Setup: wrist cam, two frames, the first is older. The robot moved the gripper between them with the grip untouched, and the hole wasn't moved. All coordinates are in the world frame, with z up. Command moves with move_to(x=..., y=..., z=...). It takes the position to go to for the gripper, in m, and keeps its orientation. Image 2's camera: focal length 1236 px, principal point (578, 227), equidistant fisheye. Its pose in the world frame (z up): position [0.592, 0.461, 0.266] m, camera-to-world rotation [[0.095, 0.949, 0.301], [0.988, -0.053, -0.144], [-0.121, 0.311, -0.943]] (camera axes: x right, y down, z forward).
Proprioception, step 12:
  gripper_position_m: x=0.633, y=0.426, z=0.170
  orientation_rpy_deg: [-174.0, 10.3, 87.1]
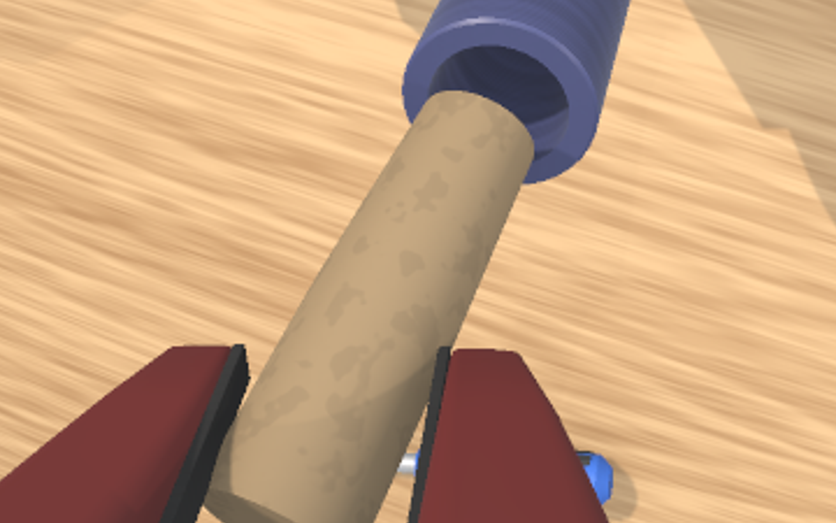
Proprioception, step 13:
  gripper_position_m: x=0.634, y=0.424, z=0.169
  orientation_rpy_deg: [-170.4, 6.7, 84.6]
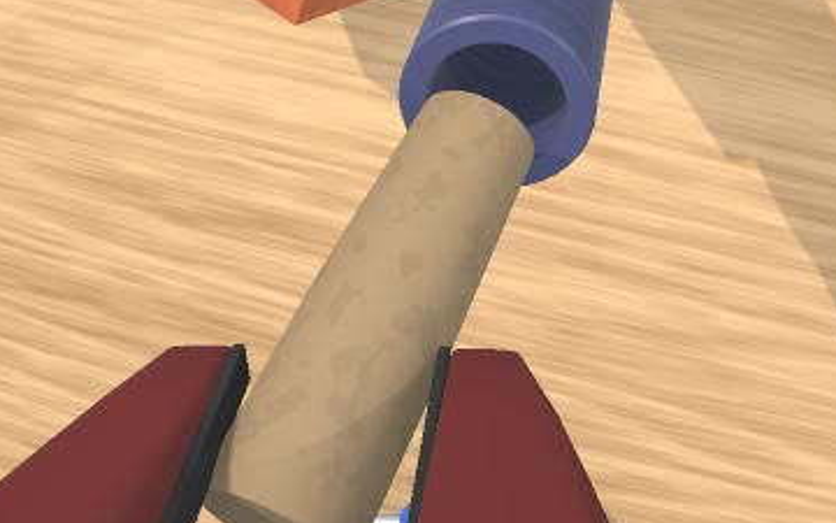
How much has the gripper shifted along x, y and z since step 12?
x=0.001, y=-0.002, z=-0.001

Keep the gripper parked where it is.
move_to(x=0.634, y=0.424, z=0.169)
